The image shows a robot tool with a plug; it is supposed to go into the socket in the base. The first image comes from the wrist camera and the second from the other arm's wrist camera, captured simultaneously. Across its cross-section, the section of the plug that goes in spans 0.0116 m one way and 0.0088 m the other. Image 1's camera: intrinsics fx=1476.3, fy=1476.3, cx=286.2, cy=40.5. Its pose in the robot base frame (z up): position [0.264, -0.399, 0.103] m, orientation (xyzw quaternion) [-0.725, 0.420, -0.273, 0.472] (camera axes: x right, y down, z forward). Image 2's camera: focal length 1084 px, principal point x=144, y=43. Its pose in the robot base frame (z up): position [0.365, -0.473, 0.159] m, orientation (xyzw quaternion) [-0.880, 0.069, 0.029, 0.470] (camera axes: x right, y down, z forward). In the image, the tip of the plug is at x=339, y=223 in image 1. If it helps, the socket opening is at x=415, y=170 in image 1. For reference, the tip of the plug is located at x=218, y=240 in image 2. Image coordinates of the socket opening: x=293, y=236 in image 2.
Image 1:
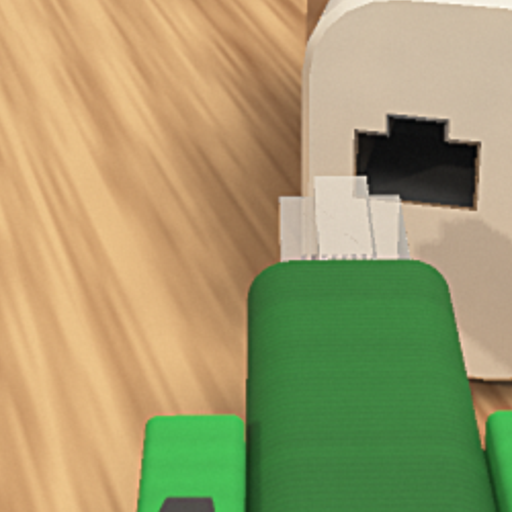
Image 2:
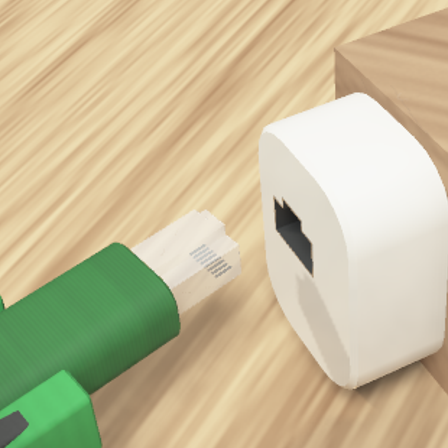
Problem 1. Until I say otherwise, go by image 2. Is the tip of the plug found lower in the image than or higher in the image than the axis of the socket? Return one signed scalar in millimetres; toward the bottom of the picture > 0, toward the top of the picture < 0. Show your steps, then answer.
Tip at x=218, y=240, socket at x=293, y=236
Gap along the axis ≈ 11.0 mm
Pushed straight in, it lands at x=276, y=217
Its miss has a component of 23.4 px toward the top of the picture
Scale that way ≈ 6.04 px/mm
Offset = 23.4 / 6.04 = 3.9 mm
Final answer: -3.9
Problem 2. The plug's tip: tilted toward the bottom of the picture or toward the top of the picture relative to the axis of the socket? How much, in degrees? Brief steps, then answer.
Tip at x=218, y=240
30 mm back along its center line: x=71, y=335
If it were straight, that would be at x=51, y=305
The difference has a component of 35.0 px toward the bottom of the picture
At about 6.42 px/mm, that's 35.0 / 6.42 = 5.5 mm
Its tail end leans asin(5.5 / 30) = 11° that way, so its tip points toward the top of the picture
Final answer: Up, 11°
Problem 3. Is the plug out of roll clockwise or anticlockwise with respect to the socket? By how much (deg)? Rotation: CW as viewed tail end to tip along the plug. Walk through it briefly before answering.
Across its tip, its midline runs from x=197, y=222 to x=241, y=258
Matched to the socket, that would run from x=197, y=222 to x=241, y=258
So it's rolled about 0°
Final answer: 0°
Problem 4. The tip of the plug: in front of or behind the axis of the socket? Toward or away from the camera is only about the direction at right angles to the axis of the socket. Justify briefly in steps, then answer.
Image 2: tip at x=218, y=240, socket at x=293, y=236
Image 1: tip at x=339, y=223, socket at x=415, y=170
Let g be the gap along the axis, d the offset away from image 2's camera, and s the offset downward in image 2
s ≈ -3.9 mm
In image 2 it looks 11.9 mm out along the axis: 0.95 g + 0.32 d = 11.9
In image 1 it looks 7.2 mm out along the axis: 0.49 g + 0.75 d + 0.44 s = 7.2
Solving: g = 10.9 mm, d = 4.7 mm
Final answer: Behind
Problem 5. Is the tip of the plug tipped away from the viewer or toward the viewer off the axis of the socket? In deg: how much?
Away, 9°
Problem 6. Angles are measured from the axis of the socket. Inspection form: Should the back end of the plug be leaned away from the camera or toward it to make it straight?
The back end should be leaned 9° away from the camera.
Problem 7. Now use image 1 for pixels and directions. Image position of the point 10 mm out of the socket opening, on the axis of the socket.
x=401, y=218
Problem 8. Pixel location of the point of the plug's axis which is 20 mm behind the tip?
x=351, y=346
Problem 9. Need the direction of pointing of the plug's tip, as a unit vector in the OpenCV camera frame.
[-0.02, -0.42, 0.91]
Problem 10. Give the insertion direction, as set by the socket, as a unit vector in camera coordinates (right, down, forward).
[0.22, -0.39, 0.89]
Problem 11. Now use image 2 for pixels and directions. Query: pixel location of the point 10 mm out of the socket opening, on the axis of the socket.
x=239, y=257
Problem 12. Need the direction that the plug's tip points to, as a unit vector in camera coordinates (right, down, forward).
[0.80, -0.42, 0.43]
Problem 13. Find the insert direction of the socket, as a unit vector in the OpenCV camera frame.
[0.92, -0.31, 0.26]
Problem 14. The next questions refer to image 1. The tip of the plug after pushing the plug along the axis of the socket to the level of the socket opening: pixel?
x=358, y=170
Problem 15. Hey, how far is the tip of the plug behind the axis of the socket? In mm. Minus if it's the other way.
2.3
